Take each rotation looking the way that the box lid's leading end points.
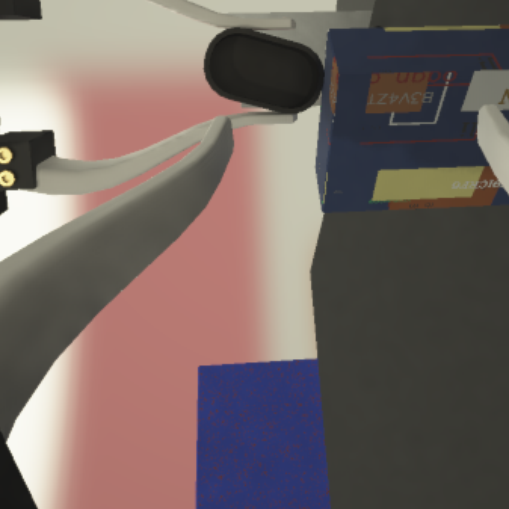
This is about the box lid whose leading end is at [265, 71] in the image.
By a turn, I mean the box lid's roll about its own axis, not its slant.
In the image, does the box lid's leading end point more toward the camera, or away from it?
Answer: toward
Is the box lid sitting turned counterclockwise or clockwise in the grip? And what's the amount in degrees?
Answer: counterclockwise, 16°
